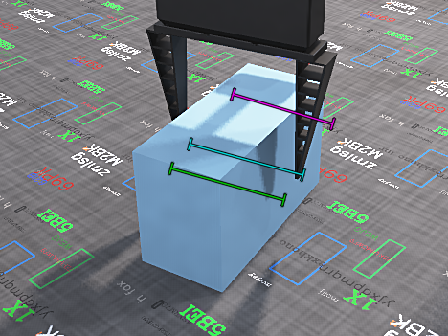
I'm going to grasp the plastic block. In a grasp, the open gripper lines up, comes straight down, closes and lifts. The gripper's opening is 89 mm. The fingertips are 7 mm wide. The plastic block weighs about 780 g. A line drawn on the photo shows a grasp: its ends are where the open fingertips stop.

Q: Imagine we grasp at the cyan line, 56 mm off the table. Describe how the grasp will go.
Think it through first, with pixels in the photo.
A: Open fingertips: (189, 144) and (302, 175)
Way in: clear.
The fingers overlap it by 33 mm from their tips.
Width at the pads: 65 mm
Once gripped, the pads press on it head-on.
Weight: about 780 g
Center of mass: (236, 168), 4 mm horizontally from the middle of where it's gripped
The pads can hold that.
Answer: It's held firmly, and lifts cleanly.
